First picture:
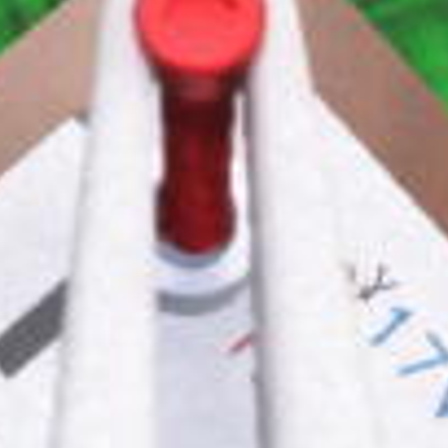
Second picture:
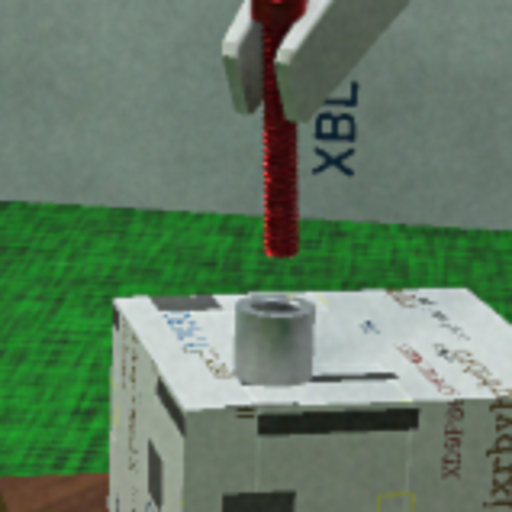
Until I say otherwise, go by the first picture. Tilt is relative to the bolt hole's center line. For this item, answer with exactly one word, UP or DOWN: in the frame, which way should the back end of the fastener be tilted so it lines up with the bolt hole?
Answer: DOWN
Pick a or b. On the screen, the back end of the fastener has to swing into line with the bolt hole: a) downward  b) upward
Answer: a
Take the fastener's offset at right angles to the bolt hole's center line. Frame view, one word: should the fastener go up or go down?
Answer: up
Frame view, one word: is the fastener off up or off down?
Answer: down
